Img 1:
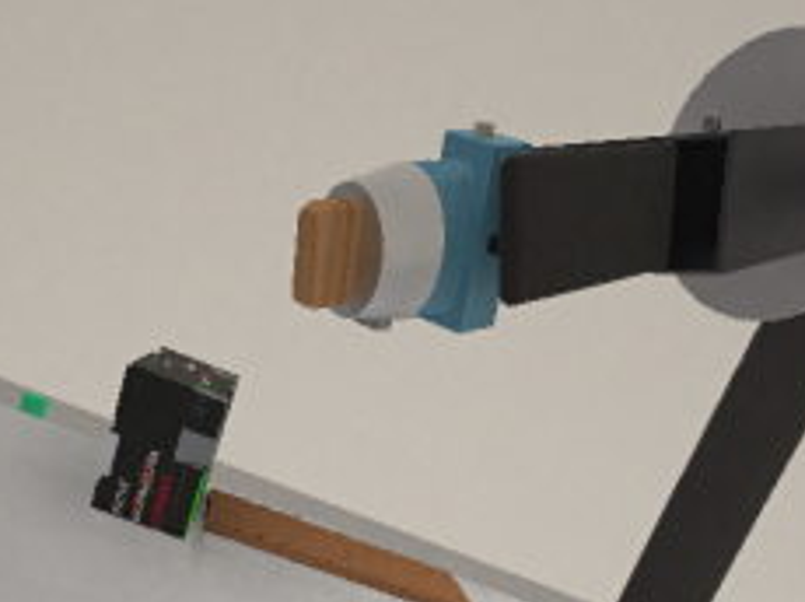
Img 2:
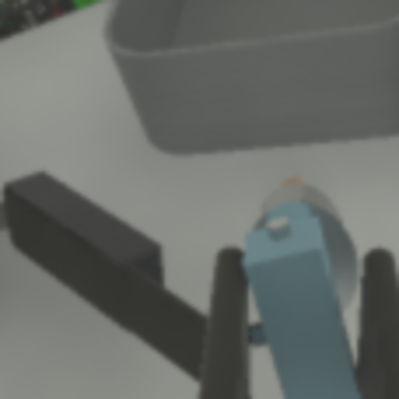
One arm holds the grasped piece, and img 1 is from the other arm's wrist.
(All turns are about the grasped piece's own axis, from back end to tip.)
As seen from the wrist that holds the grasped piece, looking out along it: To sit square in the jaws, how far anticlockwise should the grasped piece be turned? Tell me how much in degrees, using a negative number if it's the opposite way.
-15.0

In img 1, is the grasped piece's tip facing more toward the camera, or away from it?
Toward

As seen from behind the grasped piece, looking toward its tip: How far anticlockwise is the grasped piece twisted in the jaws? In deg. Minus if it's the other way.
+15.0

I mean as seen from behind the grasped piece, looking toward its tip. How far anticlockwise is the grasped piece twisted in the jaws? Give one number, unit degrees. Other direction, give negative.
+15.0
